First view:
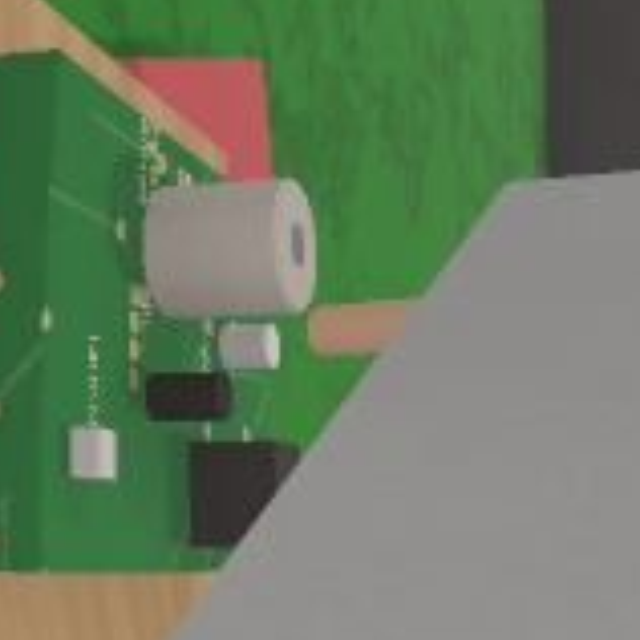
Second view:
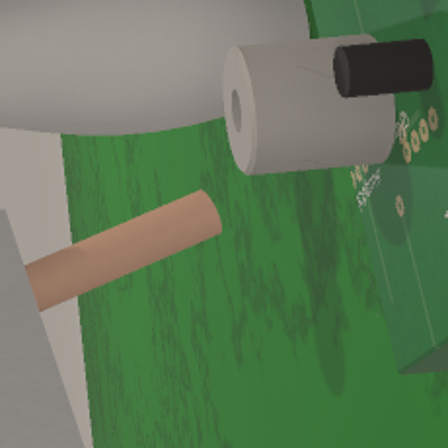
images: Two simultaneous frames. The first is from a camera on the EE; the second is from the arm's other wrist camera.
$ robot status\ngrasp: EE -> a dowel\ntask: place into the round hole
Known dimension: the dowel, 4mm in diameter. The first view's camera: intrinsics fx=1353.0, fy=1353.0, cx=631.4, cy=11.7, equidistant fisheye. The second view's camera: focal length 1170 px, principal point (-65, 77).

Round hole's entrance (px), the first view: (297, 245)
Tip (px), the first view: (321, 331)
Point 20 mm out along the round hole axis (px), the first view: (507, 230)
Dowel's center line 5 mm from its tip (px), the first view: (372, 327)
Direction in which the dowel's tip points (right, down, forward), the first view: [-0.92, 0.18, 0.35]
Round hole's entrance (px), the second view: (236, 111)
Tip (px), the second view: (209, 211)
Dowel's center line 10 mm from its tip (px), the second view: (104, 257)
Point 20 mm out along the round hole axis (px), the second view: (33, 129)
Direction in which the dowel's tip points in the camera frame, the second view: [0.92, -0.37, 0.13]
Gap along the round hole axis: 6.3 mm
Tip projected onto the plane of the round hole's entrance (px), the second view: (283, 205)
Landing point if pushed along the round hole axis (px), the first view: (250, 334)
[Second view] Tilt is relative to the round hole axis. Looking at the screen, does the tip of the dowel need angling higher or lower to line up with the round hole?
Lower
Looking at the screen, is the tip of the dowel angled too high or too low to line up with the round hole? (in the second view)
Too high
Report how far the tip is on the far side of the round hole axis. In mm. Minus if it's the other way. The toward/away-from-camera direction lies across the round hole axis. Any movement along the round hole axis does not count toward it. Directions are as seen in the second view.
-14.5
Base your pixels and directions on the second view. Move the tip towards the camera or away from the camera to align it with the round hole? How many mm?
14.5 mm away
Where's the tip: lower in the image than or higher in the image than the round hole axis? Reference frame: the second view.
Lower
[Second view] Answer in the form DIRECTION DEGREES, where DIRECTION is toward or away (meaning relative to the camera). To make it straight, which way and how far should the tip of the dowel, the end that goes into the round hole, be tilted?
toward 9
